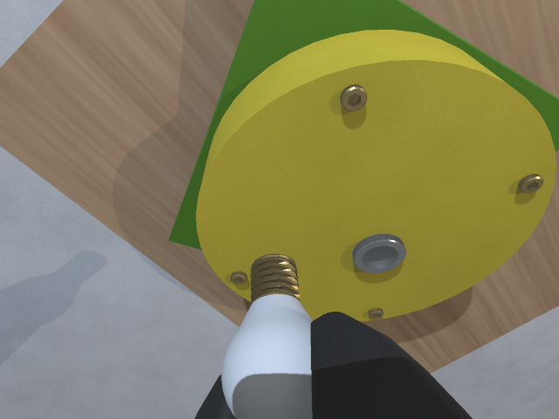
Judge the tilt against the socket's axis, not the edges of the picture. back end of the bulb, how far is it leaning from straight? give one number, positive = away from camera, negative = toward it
+2°

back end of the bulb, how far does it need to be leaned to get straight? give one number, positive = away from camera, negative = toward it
-2°

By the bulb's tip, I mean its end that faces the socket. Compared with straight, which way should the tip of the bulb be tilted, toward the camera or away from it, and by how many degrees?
Away from the camera, 2°

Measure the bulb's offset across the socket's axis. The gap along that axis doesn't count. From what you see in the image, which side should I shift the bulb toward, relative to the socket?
The right

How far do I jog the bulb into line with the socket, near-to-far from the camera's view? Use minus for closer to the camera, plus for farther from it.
+38.2 mm

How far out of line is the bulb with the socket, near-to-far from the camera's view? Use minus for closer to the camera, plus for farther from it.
-38.2 mm

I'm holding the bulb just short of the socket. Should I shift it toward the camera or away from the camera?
I should shift it away from the camera.
